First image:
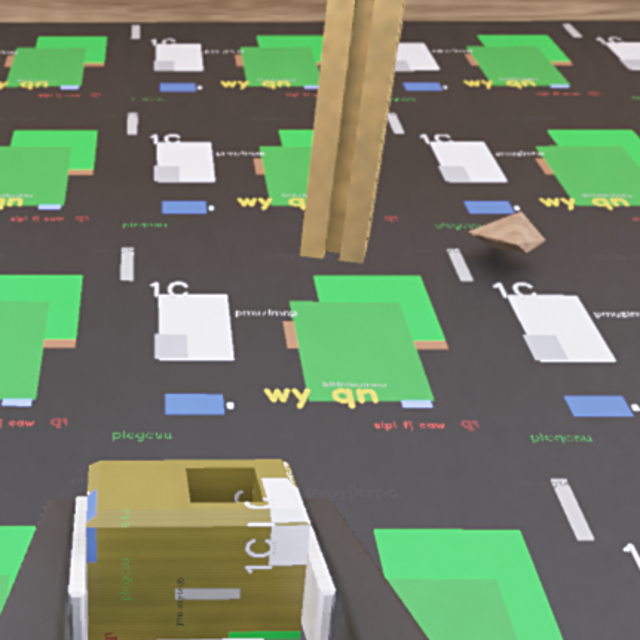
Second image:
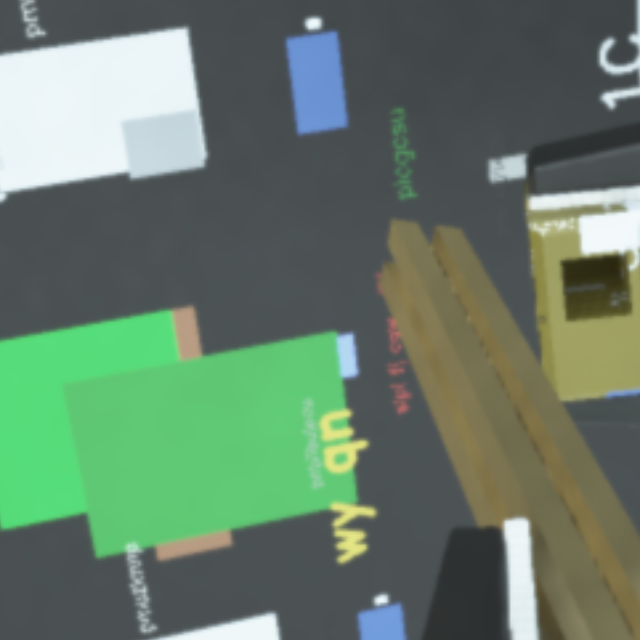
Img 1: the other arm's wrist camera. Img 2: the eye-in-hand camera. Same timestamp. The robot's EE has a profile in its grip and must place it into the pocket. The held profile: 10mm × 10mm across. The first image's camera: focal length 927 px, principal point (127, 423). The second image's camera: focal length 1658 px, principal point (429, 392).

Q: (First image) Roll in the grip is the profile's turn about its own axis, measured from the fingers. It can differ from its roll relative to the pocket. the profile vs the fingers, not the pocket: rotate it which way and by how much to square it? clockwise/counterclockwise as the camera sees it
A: counterclockwise, 13.6°
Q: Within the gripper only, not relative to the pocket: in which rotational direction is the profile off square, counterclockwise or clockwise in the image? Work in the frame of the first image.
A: Clockwise
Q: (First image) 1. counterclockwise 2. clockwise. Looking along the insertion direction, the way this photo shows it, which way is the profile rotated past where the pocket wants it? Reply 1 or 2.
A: 2
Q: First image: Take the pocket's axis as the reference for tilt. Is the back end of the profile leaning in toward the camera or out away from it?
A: toward
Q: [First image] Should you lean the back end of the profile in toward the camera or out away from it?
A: away
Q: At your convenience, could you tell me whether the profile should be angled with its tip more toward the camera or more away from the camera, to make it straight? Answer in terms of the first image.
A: Toward
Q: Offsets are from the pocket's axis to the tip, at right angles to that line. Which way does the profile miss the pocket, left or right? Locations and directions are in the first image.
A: right
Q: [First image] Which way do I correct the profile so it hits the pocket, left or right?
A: left
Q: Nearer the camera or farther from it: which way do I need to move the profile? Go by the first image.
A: Nearer the camera.
